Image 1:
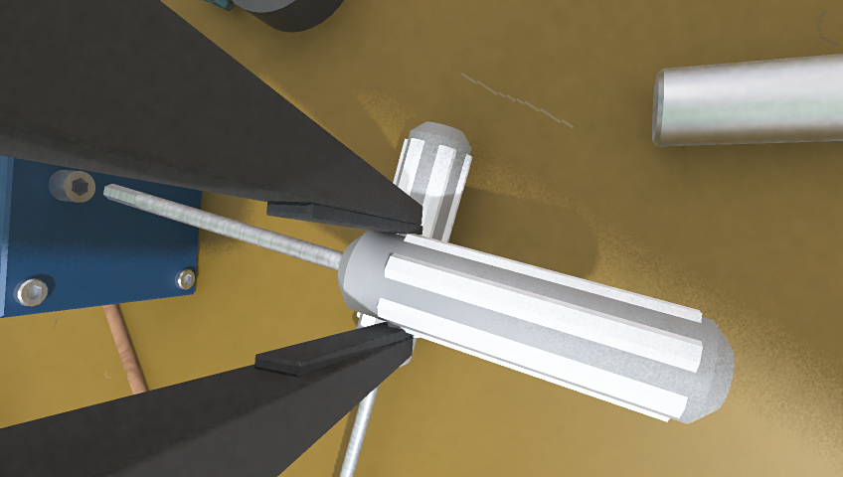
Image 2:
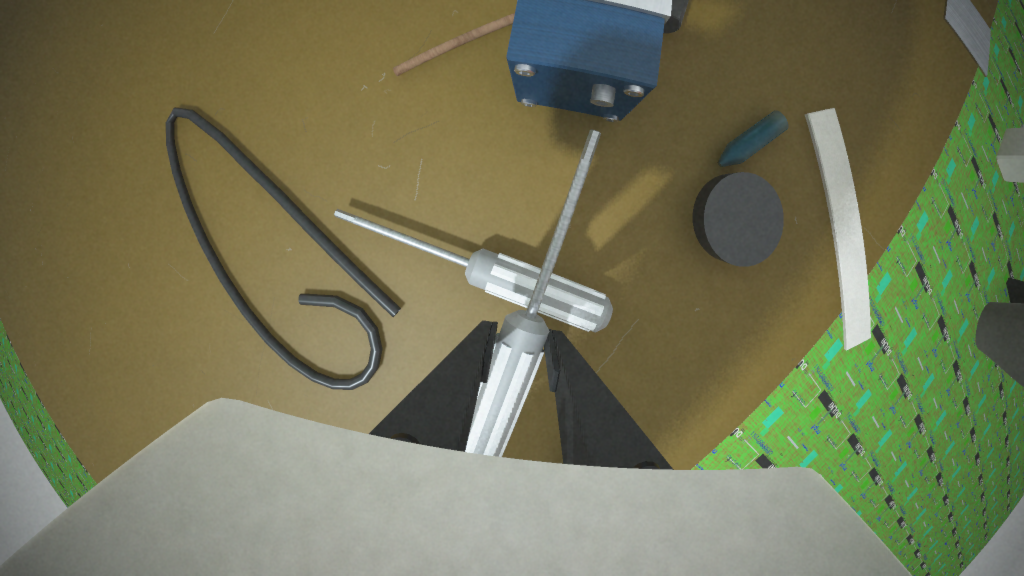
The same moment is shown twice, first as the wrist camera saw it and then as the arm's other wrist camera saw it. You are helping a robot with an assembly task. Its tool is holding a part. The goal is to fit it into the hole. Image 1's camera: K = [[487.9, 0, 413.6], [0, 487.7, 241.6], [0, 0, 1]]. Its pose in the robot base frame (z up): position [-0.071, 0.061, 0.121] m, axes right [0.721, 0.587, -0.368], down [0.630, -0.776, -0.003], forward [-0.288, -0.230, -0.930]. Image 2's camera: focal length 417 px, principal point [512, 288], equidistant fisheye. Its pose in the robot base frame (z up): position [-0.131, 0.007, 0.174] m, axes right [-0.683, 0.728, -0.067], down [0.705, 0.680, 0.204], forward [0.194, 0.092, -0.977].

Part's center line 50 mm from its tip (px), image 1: [292, 247]
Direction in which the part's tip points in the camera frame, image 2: [0.32, -0.92, -0.24]
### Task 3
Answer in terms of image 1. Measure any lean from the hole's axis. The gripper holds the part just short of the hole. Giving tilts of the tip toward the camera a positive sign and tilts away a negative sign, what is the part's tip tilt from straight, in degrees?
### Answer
+2°
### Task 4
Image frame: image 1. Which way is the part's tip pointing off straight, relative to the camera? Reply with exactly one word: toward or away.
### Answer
toward
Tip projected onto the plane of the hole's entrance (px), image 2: [600, 103]
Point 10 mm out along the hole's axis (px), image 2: [596, 133]
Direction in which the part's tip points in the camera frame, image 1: [-0.91, -0.25, 0.33]
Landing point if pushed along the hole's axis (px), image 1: [82, 188]
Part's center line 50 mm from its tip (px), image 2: [543, 279]
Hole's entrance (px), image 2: [601, 103]
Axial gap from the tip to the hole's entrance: 9 mm
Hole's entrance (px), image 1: [80, 186]
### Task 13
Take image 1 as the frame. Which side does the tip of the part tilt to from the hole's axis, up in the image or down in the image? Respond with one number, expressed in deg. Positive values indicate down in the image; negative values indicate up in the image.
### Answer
-9
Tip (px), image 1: [109, 191]
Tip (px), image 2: [595, 131]
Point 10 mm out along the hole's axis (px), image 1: [110, 189]
